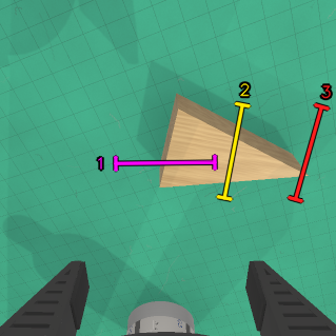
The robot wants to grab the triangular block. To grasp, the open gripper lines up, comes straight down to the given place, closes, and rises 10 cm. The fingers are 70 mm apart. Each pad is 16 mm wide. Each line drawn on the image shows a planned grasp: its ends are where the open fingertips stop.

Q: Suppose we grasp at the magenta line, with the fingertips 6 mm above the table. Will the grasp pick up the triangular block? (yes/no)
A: no
